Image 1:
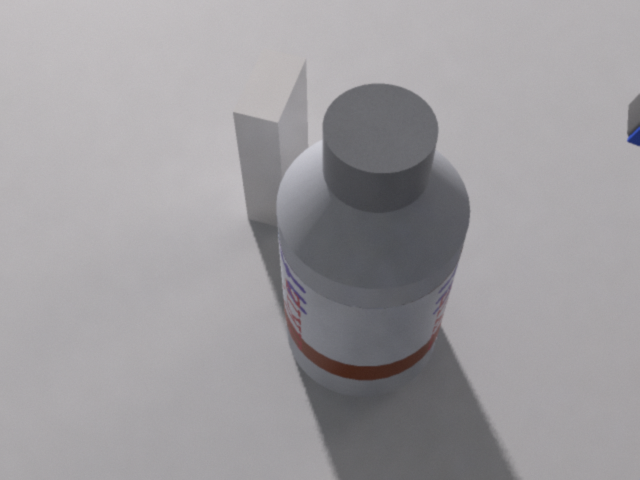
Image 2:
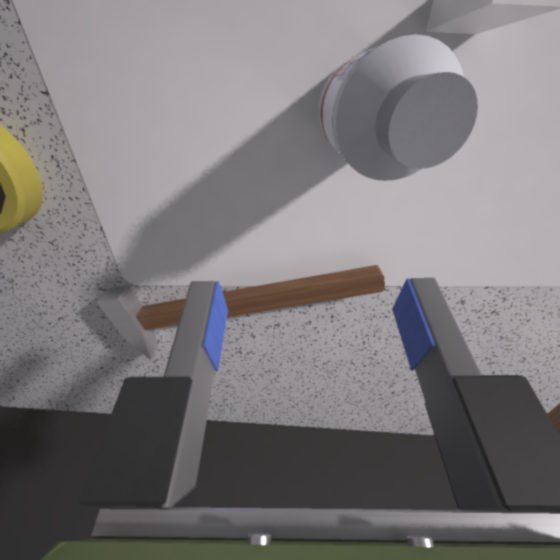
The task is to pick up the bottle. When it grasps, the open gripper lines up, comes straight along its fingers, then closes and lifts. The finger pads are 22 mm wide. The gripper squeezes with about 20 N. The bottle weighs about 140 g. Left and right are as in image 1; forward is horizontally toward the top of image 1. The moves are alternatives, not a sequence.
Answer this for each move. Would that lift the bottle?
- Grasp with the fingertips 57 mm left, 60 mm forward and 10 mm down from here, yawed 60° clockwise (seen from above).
Yes.
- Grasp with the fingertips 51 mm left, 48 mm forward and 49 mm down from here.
Yes.
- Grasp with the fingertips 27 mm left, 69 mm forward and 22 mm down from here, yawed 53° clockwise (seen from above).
No.
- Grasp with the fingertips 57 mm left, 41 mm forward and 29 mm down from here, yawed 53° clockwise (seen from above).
Yes.
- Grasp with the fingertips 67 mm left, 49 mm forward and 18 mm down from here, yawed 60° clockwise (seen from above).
Yes.
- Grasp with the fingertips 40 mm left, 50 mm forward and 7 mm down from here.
No.
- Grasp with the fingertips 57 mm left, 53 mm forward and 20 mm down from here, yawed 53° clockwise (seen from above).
Yes.
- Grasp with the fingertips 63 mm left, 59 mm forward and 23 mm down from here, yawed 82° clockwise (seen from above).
Yes.
